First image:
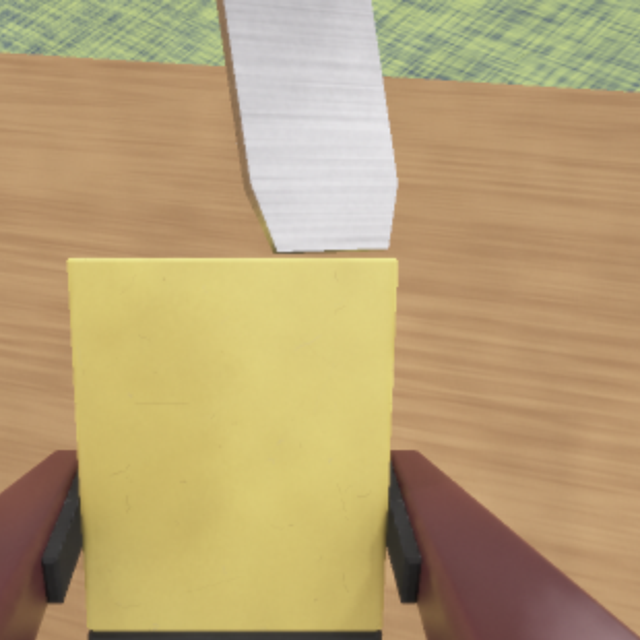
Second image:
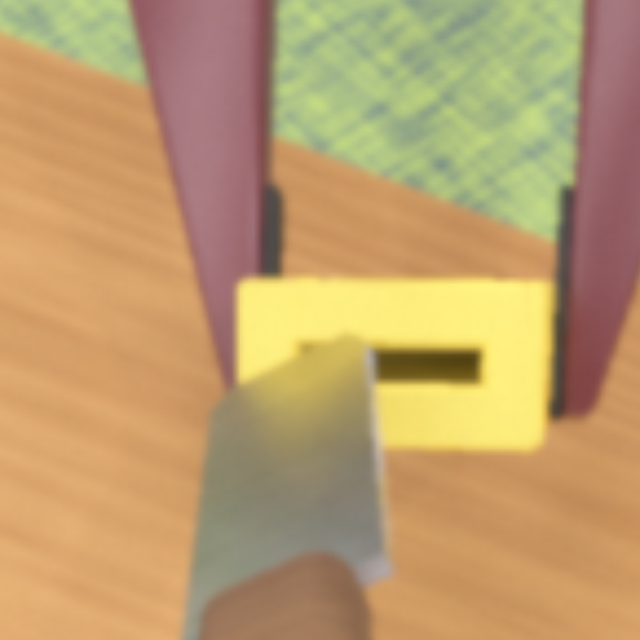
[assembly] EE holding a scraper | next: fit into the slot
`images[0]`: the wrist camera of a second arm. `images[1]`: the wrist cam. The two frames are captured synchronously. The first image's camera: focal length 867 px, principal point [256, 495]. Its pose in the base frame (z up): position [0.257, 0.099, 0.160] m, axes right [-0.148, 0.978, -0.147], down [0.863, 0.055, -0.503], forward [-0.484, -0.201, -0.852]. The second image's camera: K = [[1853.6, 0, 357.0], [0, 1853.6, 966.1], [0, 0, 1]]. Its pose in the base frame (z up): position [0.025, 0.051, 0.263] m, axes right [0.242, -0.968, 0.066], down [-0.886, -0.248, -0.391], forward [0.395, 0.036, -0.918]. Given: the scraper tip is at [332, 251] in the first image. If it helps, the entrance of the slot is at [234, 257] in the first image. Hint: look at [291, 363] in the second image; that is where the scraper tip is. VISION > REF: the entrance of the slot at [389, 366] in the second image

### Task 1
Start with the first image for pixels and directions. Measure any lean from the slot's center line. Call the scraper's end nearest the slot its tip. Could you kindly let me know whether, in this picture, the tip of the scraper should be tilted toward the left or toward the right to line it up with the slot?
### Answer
The tip should be tilted toward the left.
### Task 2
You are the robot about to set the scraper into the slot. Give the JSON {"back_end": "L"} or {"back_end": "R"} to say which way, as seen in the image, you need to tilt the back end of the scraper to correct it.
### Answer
{"back_end": "R"}
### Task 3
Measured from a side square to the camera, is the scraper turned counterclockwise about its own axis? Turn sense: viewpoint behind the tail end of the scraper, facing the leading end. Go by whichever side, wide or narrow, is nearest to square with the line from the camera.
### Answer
yes
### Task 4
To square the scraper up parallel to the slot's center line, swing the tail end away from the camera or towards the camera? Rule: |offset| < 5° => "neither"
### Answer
towards
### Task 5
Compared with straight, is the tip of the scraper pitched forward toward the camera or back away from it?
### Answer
The tip is pitched forward toward the camera.
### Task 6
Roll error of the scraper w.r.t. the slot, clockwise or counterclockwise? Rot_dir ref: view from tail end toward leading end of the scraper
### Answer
counterclockwise
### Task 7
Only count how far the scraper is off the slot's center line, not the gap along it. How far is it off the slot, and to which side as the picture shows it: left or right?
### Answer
12.1 mm to the right
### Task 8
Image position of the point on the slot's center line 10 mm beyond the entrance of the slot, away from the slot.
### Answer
[233, 171]
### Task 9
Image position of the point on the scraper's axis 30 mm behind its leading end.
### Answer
[296, 6]
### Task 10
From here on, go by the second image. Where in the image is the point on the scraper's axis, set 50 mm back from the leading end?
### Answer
[288, 512]
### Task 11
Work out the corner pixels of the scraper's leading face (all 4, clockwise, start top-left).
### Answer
[232, 386], [346, 331], [350, 339], [236, 394]
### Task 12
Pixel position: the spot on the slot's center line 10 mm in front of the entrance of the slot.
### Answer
[380, 370]
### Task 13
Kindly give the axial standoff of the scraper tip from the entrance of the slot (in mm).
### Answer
0.8 mm
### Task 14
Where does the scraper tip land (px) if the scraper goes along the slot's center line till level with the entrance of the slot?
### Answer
[291, 362]
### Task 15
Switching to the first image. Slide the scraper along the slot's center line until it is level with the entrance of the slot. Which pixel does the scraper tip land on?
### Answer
[332, 257]
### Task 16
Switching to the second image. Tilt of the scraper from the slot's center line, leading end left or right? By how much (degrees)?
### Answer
left, 8°
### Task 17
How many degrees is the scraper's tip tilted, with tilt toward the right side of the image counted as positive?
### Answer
-8°
